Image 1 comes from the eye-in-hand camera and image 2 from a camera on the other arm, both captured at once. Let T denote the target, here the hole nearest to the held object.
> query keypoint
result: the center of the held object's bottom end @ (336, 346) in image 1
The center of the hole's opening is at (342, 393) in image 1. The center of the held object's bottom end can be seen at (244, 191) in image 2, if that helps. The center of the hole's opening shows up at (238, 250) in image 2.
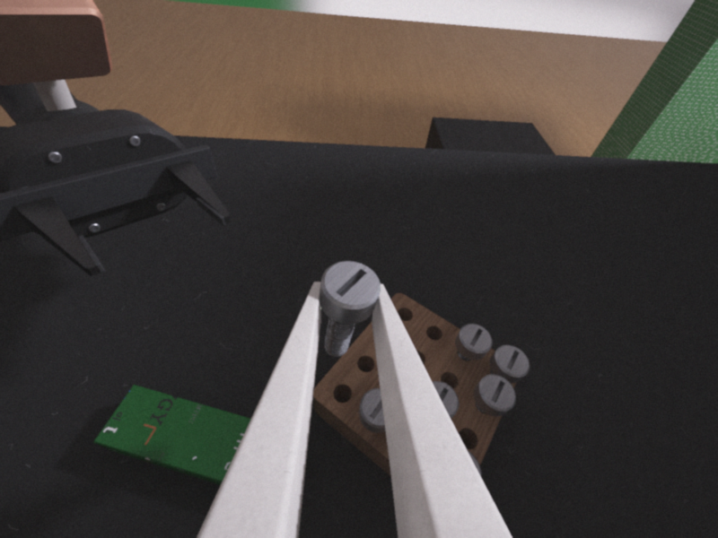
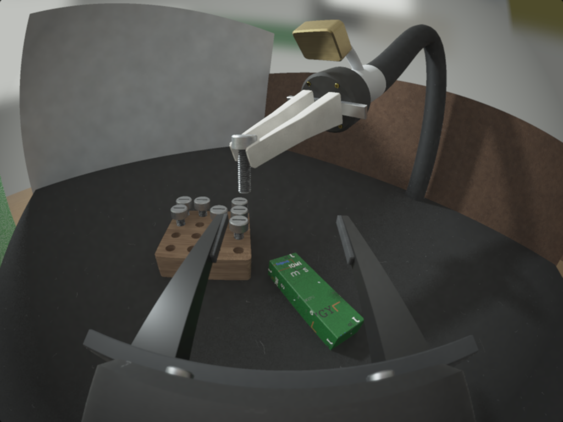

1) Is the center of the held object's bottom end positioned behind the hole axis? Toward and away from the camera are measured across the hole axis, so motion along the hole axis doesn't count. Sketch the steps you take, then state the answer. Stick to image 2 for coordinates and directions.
Image 2: leading end at (244, 191), hole at (238, 250)
Image 1: leading end at (336, 346), hole at (342, 393)
Let g be the gap along the axis, d the offset away from image 2's camera, and s the offset to the right in image 2
s ≈ 4.4 mm
In image 2 it looks 45.5 mm out along the axis: 0.79 g + 0.61 d - 0.01 s = 45.5
In image 1 it looks -4.6 mm across the axis (right is positive): 0.84 d - 0.55 s = -4.6
Solving: g = 59.7 mm, d = -2.6 mm
Answer: no
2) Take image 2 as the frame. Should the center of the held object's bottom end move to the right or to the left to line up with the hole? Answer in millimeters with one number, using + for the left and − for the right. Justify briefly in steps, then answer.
Leading end at (244, 191), hole at (238, 250)
Gap along the axis ≈ 59.7 mm
Pushed straight in, it lands at (243, 252)
Its miss has a component of 4.7 px to the right
Scale that way ≈ 1.08 px/mm
Offset = 4.7 / 1.08 = 4.4 mm
Answer: 4.4
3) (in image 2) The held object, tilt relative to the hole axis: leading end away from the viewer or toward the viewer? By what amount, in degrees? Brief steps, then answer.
If it were straight, the held object would be seen about 67° from end-on
It's seen about 72° from end-on
Its back end leans 72 - 67 = 5° away from the viewer, so its leading end points toward the viewer
Answer: 5° toward
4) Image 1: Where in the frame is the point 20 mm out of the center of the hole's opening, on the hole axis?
(343, 379)
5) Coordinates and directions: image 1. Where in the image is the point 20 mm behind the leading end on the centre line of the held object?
(342, 321)
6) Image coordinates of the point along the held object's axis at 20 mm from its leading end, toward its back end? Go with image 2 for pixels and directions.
(244, 166)
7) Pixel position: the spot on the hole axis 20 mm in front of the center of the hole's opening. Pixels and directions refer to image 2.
(238, 232)
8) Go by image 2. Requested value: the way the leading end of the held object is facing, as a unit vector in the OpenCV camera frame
[-0.04, 0.92, 0.39]
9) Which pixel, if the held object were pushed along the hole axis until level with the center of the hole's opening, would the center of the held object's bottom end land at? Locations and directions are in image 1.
(333, 396)
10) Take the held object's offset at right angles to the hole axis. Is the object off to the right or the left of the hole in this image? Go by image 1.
The left
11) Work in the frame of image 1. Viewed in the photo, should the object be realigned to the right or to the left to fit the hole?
Right
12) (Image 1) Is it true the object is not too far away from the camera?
Yes
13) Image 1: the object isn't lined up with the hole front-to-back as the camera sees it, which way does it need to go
back, away from the camera
